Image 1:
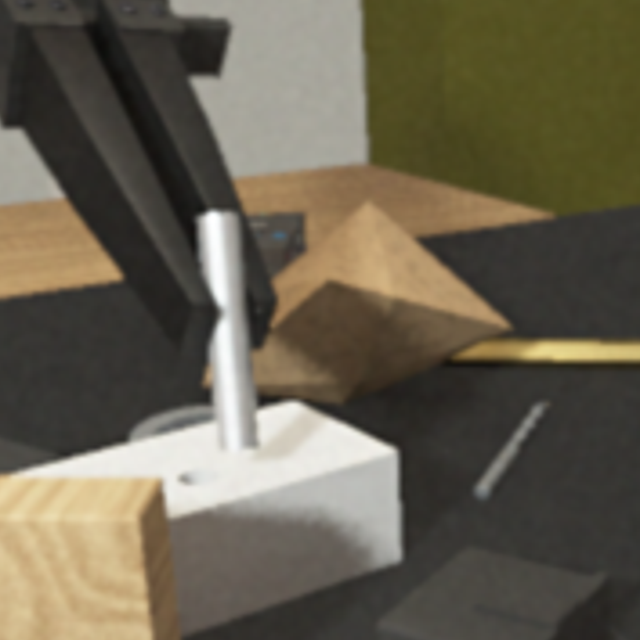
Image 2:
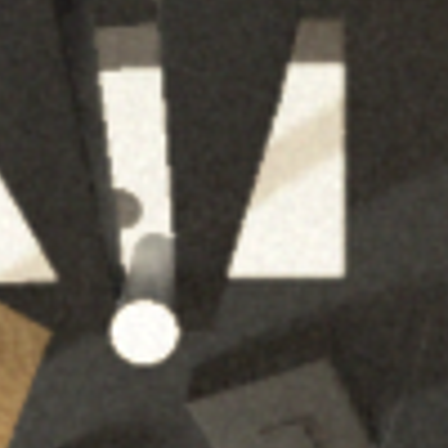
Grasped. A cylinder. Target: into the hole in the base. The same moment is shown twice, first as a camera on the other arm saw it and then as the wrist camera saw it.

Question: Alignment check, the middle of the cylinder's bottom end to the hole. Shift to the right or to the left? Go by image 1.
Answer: Left

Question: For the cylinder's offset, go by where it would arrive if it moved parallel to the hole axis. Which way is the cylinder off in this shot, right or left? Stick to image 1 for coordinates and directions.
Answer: It's off to the right.

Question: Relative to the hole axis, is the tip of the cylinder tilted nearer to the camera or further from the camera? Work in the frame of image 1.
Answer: Nearer

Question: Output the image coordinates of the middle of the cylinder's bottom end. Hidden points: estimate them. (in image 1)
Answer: [239, 449]

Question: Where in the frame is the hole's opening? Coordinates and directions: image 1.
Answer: [198, 477]

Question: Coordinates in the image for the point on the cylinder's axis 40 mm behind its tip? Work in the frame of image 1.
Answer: [220, 246]

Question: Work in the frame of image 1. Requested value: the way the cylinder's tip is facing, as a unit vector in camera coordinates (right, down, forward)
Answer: [0.09, 1.00, -0.03]

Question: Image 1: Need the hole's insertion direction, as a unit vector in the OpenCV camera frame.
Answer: [0.08, 0.95, 0.30]

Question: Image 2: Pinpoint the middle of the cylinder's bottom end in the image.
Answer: [155, 255]

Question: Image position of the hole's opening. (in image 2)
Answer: [119, 209]

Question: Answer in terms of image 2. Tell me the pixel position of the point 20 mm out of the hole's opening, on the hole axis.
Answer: [96, 268]

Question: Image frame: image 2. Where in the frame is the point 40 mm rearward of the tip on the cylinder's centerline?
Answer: [146, 319]

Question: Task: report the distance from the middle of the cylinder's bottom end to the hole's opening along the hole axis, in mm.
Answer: 6 mm

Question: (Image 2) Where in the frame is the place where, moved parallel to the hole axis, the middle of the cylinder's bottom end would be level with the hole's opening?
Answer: [160, 238]

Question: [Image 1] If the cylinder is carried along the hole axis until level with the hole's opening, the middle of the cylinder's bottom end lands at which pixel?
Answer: [241, 478]

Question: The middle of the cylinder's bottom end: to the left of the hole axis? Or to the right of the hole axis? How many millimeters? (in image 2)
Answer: Right, 8 mm
